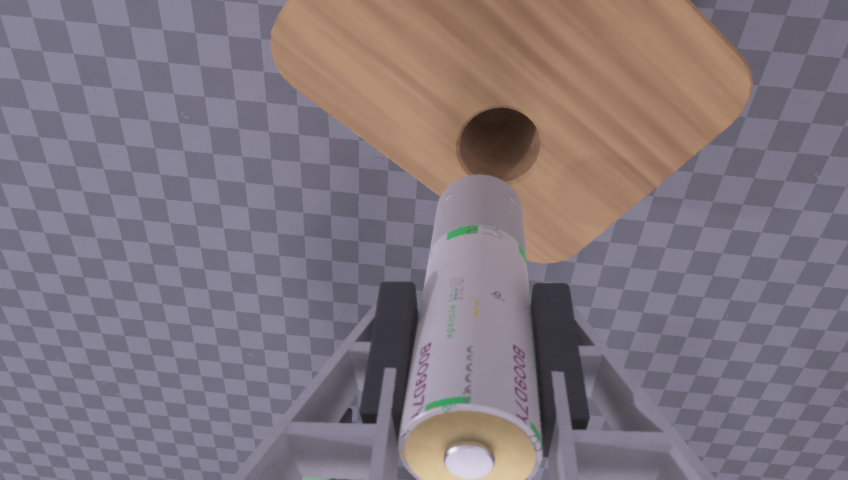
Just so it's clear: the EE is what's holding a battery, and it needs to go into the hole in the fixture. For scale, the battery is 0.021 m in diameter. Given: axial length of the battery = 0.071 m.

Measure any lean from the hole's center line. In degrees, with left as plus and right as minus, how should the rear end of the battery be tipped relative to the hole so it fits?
-2°

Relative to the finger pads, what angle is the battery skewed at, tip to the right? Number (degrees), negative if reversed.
2

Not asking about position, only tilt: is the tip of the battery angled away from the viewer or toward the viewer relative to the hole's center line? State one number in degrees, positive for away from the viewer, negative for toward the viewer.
0

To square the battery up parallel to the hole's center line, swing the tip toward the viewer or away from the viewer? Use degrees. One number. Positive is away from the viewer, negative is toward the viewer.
0

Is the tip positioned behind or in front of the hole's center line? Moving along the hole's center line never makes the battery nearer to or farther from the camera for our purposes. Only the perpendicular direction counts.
behind

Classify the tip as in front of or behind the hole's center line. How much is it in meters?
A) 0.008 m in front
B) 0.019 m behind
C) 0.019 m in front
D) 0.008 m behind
D

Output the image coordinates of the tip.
(479, 212)

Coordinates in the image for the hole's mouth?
(499, 147)

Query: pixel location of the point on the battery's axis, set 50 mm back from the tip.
(473, 357)

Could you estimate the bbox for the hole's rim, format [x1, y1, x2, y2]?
[459, 108, 540, 183]

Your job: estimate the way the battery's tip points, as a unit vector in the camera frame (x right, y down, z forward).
[0.09, -0.54, 0.84]

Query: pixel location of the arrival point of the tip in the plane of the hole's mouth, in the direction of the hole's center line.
(479, 177)
